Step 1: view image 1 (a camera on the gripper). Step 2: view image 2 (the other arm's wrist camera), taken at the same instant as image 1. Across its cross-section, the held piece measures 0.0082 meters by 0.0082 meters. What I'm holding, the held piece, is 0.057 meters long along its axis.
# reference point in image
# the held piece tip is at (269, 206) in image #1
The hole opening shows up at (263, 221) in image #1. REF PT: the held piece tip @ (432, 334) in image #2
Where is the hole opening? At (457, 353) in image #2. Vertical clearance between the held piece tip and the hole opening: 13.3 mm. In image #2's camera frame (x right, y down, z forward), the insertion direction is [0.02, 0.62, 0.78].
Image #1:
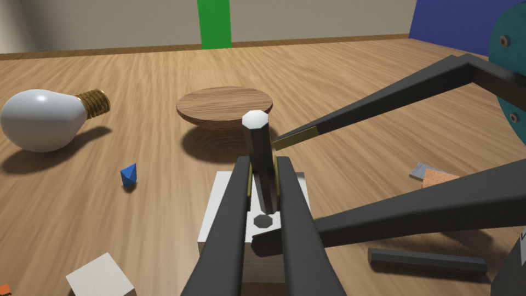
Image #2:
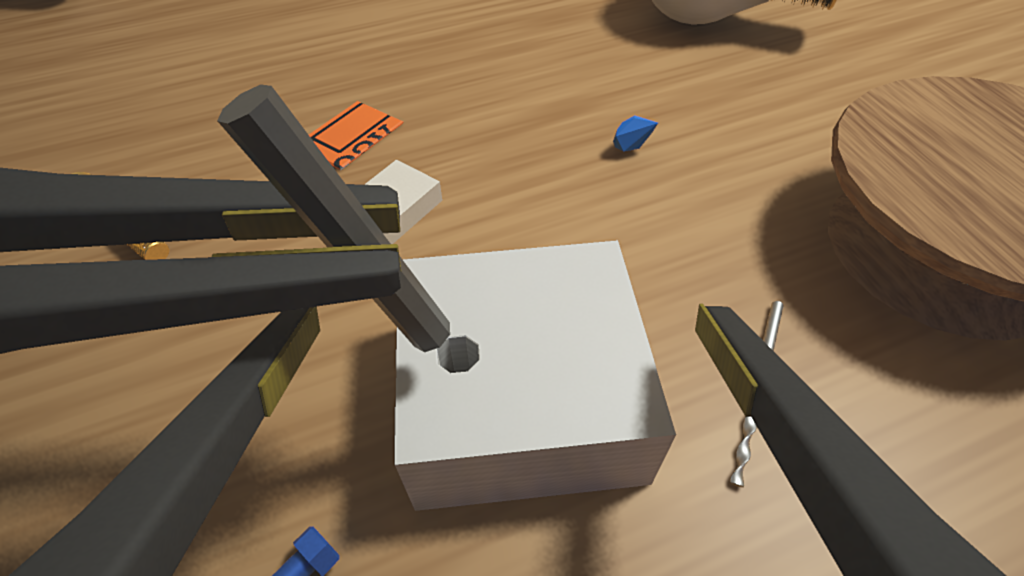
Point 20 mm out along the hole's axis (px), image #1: (263, 189)
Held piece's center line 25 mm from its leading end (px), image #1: (264, 176)
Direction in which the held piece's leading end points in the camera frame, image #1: [0.10, 0.64, 0.76]
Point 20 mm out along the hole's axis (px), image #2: (449, 300)
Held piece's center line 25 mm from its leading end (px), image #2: (367, 254)
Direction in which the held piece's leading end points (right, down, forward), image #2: [0.37, 0.62, 0.70]
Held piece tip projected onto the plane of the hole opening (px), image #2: (439, 367)
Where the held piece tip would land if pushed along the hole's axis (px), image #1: (269, 227)
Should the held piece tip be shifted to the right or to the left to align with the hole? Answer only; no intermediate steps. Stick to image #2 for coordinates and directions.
Right
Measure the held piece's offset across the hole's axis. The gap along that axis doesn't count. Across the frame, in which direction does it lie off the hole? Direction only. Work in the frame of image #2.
left
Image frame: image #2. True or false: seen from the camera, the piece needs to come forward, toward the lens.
False
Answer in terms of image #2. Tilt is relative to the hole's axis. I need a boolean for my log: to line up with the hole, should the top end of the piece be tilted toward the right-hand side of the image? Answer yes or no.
yes
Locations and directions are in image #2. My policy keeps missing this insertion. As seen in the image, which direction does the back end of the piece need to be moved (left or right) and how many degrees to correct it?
Right, 19 degrees
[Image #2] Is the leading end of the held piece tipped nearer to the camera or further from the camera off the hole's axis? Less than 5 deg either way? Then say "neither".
Nearer
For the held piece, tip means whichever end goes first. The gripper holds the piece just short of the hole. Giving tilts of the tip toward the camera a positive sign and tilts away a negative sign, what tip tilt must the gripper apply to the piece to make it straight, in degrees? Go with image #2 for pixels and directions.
-8°
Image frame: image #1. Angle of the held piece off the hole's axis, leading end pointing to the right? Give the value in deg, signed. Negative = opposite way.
+5
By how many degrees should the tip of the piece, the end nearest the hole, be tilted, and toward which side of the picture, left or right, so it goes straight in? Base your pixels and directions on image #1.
5° to the left
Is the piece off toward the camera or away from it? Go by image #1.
toward
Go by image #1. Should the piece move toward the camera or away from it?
away
